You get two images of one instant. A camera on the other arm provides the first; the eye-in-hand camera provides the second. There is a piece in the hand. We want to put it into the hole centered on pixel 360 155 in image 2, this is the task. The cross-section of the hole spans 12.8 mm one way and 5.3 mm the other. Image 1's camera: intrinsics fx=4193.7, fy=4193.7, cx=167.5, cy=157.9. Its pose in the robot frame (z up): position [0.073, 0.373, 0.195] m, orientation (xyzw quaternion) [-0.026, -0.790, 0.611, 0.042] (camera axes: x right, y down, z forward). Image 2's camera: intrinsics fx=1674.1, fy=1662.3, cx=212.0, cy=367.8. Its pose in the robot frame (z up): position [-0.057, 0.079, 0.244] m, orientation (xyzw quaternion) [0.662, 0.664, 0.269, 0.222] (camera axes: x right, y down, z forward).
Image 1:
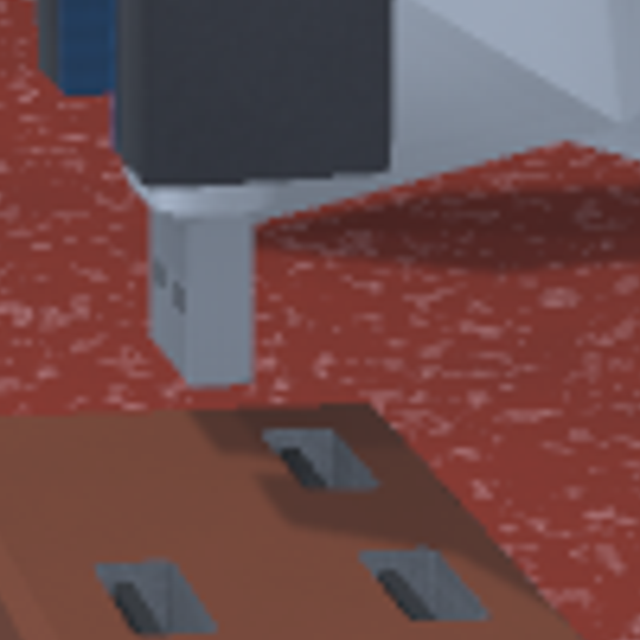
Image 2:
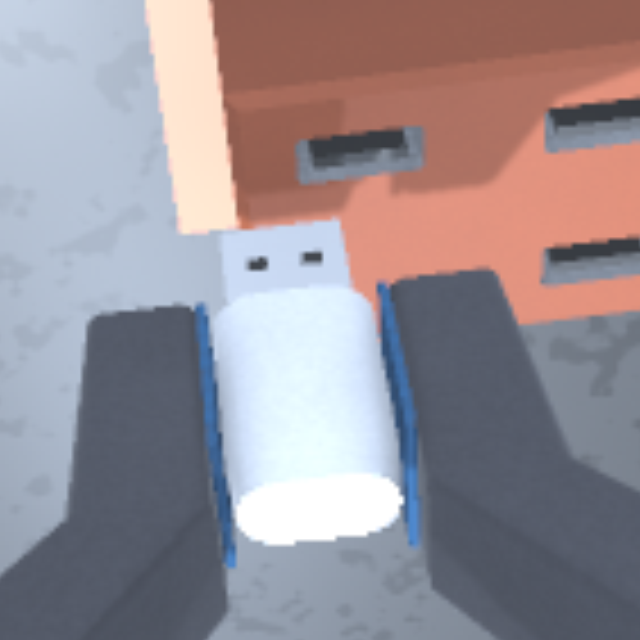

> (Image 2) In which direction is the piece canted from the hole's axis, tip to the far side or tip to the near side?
Near side
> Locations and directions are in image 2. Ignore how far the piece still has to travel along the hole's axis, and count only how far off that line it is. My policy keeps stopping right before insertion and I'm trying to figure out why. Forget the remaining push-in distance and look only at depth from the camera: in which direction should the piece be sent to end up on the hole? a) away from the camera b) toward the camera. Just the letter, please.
b
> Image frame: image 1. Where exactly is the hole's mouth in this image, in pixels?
(319, 458)
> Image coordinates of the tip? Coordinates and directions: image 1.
(202, 362)
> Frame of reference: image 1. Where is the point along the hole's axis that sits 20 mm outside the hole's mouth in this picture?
(332, 173)
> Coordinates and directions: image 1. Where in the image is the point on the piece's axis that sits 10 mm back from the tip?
(200, 222)
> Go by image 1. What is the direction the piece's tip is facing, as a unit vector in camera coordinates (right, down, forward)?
[0.01, 0.97, 0.25]
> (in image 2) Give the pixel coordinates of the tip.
(281, 241)
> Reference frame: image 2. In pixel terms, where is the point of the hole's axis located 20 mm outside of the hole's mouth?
(389, 276)
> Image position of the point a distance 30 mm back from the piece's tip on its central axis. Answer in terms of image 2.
(311, 458)
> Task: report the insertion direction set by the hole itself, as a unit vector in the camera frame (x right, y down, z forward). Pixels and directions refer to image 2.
[-0.06, -0.65, 0.76]
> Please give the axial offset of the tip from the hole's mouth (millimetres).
4.4 mm
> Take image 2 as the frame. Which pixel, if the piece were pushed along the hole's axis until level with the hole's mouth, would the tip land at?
(277, 216)
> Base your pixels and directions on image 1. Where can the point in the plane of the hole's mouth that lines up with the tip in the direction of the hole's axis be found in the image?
(199, 421)
